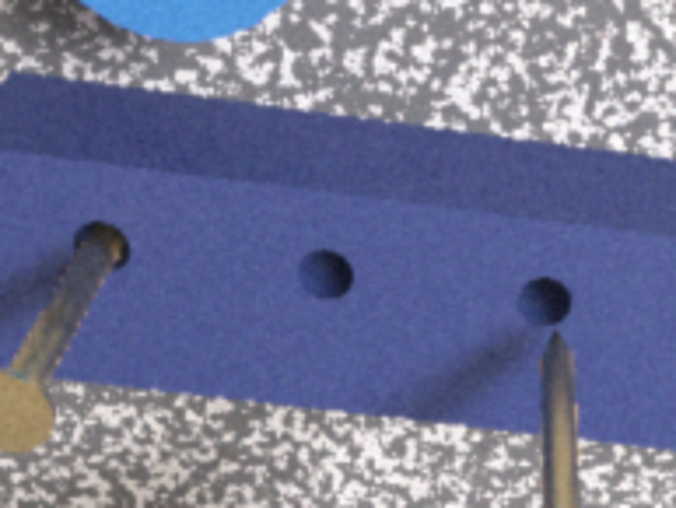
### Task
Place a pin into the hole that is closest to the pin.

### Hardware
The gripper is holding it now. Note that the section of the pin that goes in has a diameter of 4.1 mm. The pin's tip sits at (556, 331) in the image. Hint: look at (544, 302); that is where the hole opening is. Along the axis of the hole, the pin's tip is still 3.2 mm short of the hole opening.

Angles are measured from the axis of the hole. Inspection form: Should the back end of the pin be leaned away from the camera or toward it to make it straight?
The back end should be leaned 7° toward the camera.

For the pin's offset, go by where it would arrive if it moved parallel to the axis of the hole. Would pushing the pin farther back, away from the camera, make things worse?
Yes

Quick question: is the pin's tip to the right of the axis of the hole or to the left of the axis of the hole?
right

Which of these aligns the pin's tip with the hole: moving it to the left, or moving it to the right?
left
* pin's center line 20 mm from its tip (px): (559, 435)
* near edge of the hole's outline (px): (544, 277)
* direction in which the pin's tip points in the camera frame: [-0.02, -0.65, 0.76]
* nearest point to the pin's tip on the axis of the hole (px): (544, 314)
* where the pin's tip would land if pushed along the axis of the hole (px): (556, 318)
